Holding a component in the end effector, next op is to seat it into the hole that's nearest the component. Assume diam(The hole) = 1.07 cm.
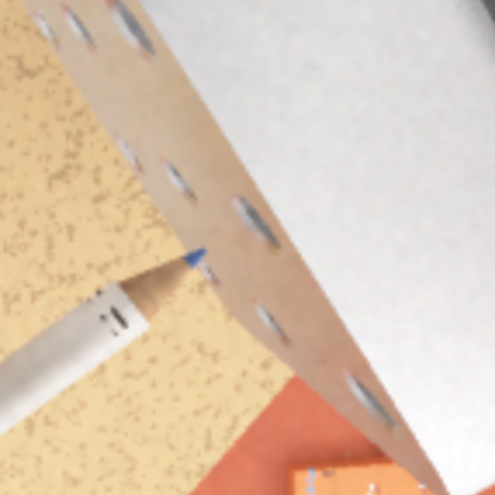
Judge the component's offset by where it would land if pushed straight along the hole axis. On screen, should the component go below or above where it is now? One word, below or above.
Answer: below

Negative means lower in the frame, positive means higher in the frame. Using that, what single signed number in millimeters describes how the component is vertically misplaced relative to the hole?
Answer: +1 mm

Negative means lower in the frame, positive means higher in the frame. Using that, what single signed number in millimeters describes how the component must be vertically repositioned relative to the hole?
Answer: -1 mm

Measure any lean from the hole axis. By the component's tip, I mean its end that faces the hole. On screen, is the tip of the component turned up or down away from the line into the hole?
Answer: up

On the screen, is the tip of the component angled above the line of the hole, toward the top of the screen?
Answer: Yes
